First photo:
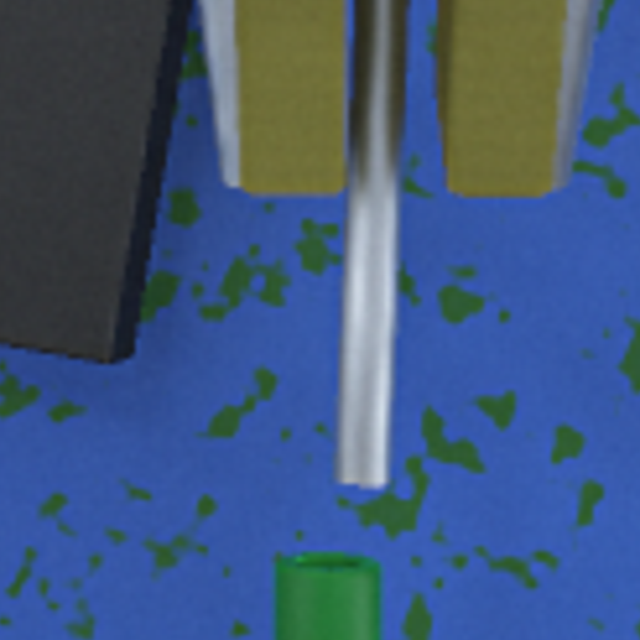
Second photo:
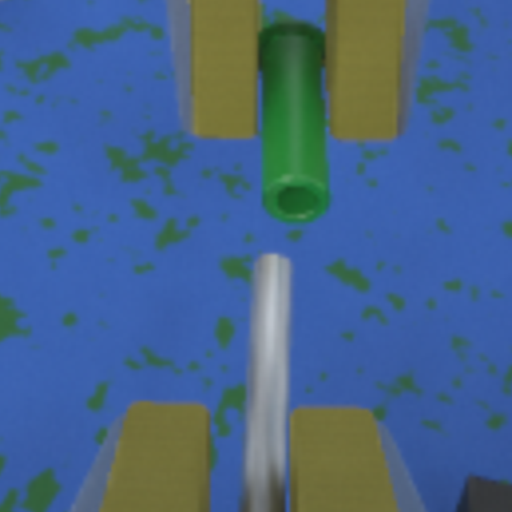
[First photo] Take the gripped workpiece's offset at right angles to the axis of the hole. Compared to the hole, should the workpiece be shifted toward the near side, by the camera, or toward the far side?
Toward the near side, 5.8 mm.
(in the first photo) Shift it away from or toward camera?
Toward
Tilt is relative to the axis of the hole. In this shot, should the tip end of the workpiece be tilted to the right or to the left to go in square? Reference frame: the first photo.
It should be tilted to the right.
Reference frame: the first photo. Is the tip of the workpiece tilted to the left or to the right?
The tip is tilted to the left.
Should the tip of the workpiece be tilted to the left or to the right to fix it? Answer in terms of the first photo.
The tip should be tilted to the right.
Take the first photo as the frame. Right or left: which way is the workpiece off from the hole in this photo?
It's off to the right.
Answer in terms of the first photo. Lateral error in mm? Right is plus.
2.9 mm
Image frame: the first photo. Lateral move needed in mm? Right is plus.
-2.9 mm
